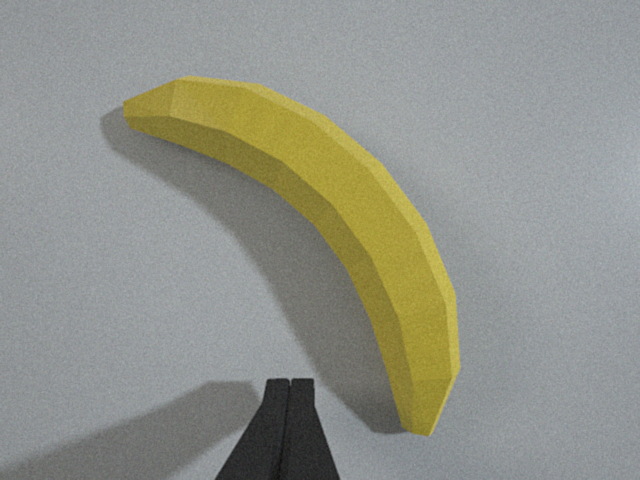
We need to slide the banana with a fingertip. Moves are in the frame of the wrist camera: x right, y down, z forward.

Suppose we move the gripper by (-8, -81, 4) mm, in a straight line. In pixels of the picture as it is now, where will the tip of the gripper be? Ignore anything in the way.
(263, 112)

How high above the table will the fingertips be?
13 mm

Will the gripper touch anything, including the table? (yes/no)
yes
